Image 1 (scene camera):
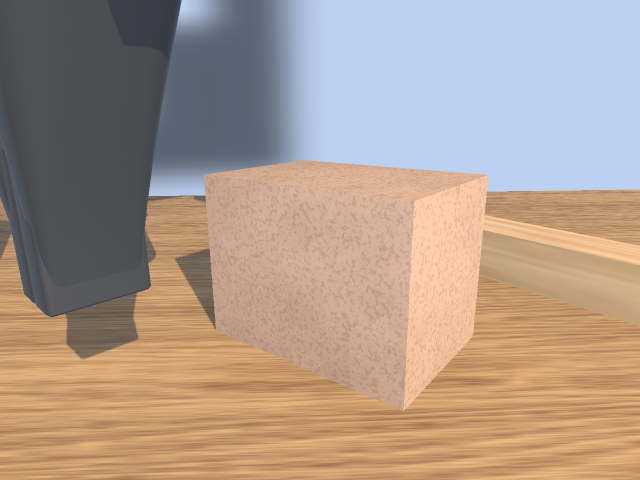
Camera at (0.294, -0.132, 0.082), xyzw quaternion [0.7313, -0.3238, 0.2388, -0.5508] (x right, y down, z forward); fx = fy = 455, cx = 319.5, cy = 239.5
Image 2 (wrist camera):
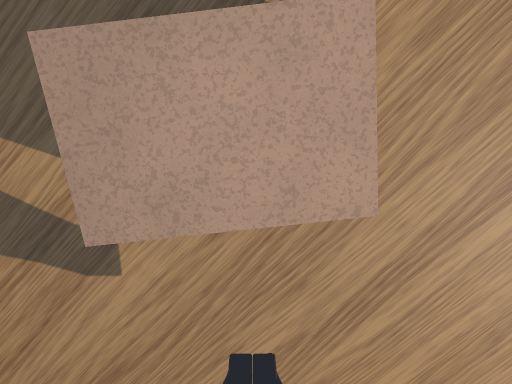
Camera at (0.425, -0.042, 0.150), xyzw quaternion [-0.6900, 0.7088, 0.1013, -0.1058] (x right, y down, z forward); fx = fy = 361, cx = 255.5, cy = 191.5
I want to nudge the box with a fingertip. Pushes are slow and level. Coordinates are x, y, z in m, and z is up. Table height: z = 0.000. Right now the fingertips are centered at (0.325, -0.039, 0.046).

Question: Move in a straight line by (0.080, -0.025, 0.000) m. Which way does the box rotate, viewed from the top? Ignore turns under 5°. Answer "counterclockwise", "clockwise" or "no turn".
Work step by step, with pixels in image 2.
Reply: The push goes from (252, 375) to (331, 151).
In image 2, it goes mostly up.
The center of mass is at (224, 119). Projected to the push's height, it's at (220, 124).
The push's line passes right of the center of mass.
Pushing up, right of the center of mass, turns it counterclockwise.
Answer: counterclockwise

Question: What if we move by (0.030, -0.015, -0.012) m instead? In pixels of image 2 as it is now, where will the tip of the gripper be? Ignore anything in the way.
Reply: (289, 281)

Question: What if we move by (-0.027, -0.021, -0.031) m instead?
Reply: (298, 368)
